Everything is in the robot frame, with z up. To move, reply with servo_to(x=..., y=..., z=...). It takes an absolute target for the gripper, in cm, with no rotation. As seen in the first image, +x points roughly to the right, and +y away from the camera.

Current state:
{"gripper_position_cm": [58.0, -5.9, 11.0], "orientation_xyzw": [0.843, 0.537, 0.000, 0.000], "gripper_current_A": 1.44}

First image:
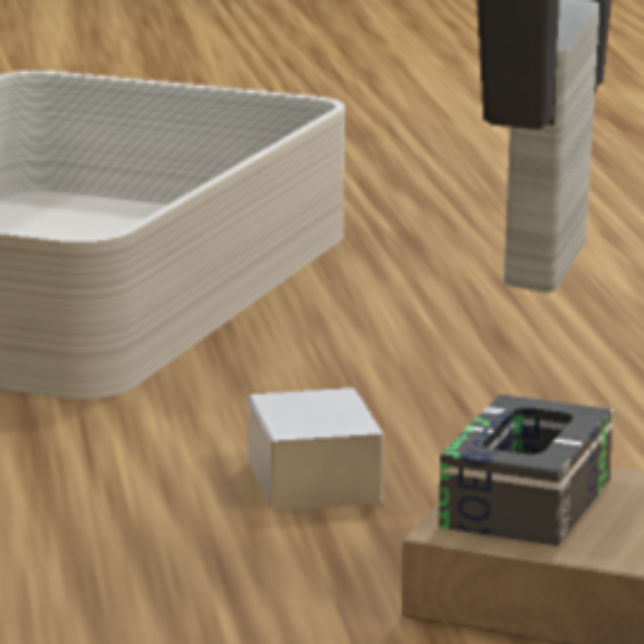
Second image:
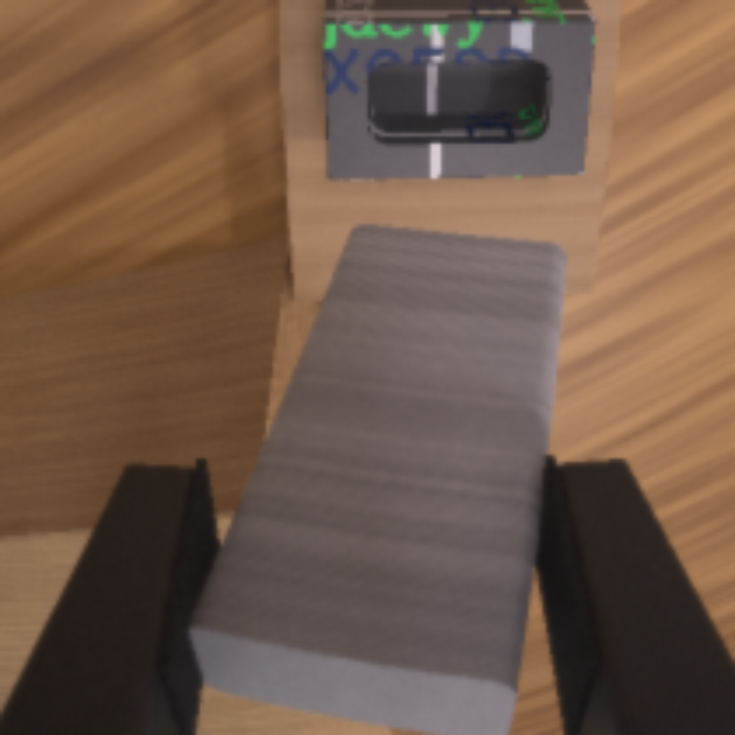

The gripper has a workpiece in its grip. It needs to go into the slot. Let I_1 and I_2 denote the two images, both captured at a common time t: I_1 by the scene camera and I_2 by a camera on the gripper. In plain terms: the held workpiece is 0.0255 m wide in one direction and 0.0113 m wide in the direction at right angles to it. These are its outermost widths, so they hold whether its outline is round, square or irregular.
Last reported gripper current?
1.44 A
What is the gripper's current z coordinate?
11.0
